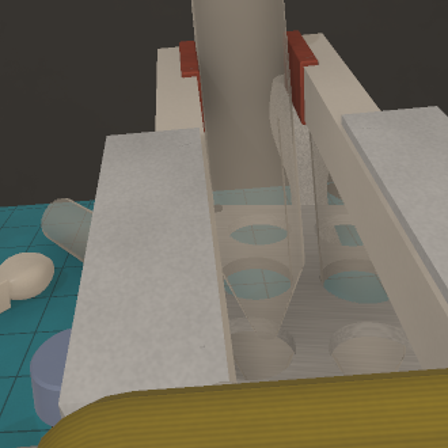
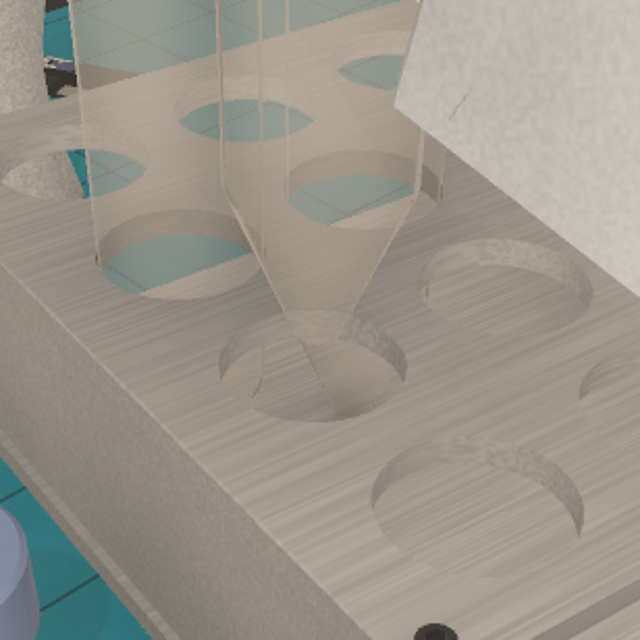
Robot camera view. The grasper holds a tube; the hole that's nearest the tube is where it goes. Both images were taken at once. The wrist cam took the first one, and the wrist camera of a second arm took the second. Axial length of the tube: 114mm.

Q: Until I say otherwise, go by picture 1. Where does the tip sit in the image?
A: (266, 332)
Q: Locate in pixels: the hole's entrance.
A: (249, 346)
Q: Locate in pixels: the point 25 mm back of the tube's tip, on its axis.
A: (260, 261)
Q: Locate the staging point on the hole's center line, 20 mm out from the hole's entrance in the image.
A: (244, 287)
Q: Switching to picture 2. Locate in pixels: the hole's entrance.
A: (312, 363)
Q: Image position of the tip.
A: (316, 331)
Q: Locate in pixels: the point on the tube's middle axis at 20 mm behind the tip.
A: (319, 217)
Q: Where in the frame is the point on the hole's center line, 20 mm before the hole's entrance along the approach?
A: (315, 249)
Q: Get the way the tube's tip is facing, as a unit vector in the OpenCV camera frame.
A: [0.00, 0.69, 0.73]
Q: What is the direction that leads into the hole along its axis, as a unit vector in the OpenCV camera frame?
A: [0.00, 0.69, 0.73]
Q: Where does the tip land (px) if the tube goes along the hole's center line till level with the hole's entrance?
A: (316, 333)
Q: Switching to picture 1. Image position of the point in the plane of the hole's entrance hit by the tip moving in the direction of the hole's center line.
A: (266, 333)
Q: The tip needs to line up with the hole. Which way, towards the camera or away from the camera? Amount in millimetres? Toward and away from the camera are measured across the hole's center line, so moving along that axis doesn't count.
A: 5.7 mm towards
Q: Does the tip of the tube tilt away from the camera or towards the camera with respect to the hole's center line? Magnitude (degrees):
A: 0°
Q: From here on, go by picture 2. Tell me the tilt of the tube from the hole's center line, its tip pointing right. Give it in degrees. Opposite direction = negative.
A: 0
